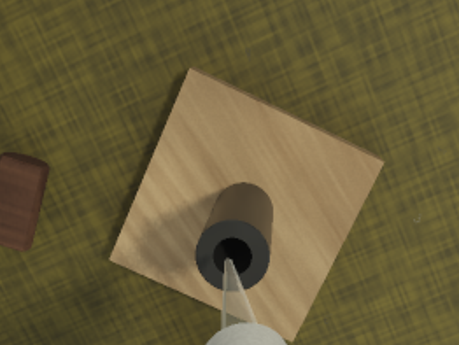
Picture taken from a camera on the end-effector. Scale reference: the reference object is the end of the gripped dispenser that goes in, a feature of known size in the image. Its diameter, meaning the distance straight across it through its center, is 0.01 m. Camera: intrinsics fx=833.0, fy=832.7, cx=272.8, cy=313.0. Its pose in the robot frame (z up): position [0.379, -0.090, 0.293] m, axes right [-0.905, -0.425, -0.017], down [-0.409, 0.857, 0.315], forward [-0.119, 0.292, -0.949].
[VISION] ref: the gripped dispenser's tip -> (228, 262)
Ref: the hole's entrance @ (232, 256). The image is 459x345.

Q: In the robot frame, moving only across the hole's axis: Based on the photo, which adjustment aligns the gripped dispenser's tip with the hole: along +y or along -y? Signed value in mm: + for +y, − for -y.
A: 2.4

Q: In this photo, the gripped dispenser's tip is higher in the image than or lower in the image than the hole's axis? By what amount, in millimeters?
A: Higher, 2.7 mm

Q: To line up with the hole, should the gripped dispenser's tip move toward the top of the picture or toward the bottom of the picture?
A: Down

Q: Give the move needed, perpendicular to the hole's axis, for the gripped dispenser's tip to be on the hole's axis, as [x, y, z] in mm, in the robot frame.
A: [-1.1, 2.4, 0.0]

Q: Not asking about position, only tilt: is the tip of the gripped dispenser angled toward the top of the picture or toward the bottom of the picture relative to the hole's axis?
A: Up

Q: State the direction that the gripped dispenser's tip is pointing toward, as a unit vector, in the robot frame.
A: [0.16, -0.04, -0.99]

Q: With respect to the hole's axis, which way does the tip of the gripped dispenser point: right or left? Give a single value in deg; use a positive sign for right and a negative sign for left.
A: -7

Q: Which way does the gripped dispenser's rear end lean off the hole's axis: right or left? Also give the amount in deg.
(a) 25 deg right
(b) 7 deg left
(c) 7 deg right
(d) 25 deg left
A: c
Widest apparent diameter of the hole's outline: 39 px
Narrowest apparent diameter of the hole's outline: 38 px
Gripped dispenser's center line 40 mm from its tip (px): (240, 331)
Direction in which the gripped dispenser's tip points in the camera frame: [-0.11, -0.41, 0.90]
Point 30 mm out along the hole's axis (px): (224, 288)

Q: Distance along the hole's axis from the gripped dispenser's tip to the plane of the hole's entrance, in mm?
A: Hard to tell when looking along the axis: roughly 10 to 34 mm. A look from the side would help.
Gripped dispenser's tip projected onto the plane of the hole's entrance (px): (232, 247)
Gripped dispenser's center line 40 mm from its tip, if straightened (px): (215, 312)
